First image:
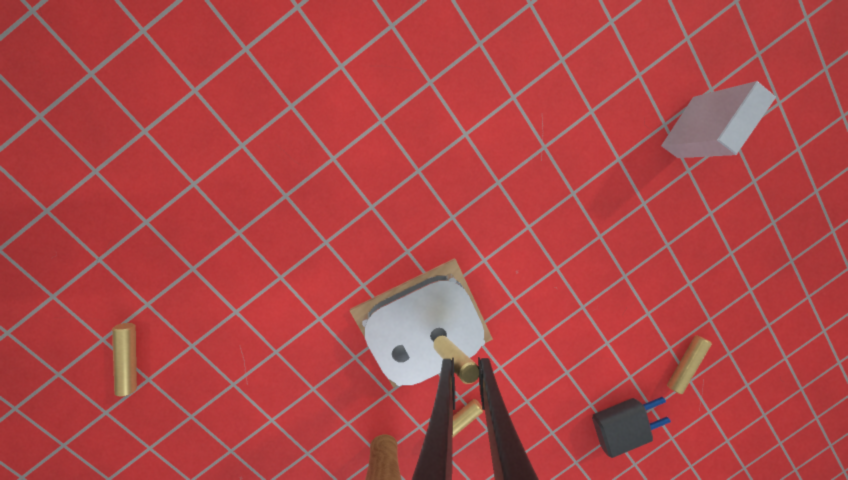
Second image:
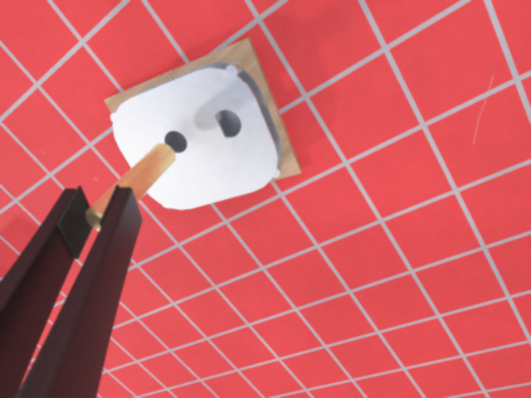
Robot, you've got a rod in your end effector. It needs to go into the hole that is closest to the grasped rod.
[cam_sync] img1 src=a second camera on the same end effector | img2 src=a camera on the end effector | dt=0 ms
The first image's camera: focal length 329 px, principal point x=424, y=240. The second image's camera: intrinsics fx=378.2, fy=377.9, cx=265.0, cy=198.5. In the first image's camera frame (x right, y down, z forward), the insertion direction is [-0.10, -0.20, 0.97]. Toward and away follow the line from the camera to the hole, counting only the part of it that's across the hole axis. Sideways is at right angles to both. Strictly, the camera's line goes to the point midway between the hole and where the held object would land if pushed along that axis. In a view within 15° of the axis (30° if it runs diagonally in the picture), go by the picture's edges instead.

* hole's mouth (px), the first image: x=438, y=335
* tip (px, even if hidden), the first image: x=441, y=343
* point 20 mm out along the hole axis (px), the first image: x=443, y=352
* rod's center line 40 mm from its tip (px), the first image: x=466, y=370
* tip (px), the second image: x=166, y=152
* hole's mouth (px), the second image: x=175, y=142
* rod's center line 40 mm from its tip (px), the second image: x=105, y=214
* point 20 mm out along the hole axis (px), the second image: x=156, y=161
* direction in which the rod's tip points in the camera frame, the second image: [0.35, -0.63, 0.70]
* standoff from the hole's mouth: 10.7 mm
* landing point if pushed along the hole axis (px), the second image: x=175, y=142
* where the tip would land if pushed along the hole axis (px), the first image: x=438, y=335

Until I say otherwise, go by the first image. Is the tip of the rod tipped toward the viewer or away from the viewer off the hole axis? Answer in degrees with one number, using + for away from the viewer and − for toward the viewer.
7

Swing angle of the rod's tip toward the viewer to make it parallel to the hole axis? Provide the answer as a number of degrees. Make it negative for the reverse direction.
7

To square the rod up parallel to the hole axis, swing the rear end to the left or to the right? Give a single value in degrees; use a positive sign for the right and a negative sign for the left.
-12

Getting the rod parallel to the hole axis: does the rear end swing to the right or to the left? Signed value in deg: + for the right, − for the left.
-12
